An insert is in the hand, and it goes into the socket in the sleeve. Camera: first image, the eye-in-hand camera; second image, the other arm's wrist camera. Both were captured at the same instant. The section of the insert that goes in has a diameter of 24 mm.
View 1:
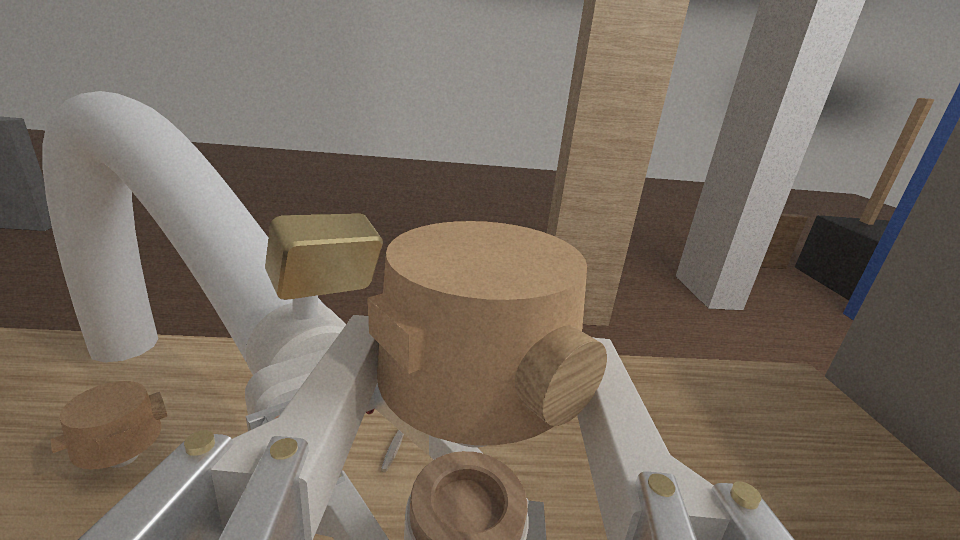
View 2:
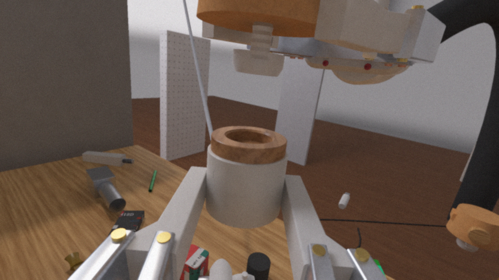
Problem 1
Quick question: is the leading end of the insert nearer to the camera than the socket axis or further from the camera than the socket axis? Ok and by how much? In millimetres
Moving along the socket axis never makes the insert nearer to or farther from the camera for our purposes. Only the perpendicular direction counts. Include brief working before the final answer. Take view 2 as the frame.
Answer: View 2: tip at (256, 73), socket at (249, 135)
View 1: tip at (473, 421), socket at (469, 496)
Let g be the gap along the axis, d the offset away from view 2's camera, and s the offset to the right in view 2
s ≈ 0.6 mm
In view 2 it looks 29.8 mm out along the axis: 0.96 g + 0.28 d = 29.8
In view 1 it looks 20.7 mm out along the axis: 0.62 g - 0.57 d - 0.54 s = 20.7
Solving: g = 31.7 mm, d = -2.4 mm
Answer: nearer, 2.4 mm
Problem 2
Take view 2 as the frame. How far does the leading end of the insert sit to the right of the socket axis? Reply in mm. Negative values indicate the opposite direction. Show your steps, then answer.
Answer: Tip at (256, 73), socket at (249, 135)
Gap along the axis ≈ 31.7 mm
Pushed straight in, it lands at (250, 136)
Its miss has a component of 1.1 px to the right
Scale that way ≈ 1.92 px/mm
Offset = 1.1 / 1.92 = 0.6 mm
Answer: 0.6
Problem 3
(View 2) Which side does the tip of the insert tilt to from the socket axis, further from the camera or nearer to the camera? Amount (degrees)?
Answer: further, 1°
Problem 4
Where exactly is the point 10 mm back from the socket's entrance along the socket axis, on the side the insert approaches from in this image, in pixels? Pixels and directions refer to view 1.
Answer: (472, 475)
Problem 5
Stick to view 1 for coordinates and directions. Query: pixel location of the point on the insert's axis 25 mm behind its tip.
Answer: (478, 355)
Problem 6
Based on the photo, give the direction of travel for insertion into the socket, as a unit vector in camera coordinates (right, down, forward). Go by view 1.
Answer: [-0.11, 0.91, 0.41]
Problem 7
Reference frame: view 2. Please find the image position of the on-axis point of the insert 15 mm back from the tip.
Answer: (260, 39)
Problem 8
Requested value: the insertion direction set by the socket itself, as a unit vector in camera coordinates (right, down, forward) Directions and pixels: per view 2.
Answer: [-0.09, 0.95, 0.30]
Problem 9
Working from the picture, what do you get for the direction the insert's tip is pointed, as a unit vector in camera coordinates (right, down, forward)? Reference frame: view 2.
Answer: [-0.12, 0.94, 0.32]
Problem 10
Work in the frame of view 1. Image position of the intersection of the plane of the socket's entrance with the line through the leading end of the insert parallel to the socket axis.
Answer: (464, 492)
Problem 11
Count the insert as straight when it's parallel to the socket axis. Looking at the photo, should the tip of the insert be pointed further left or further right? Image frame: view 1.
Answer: It should be pointed further left.
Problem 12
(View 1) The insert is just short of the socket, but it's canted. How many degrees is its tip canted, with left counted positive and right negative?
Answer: -2°
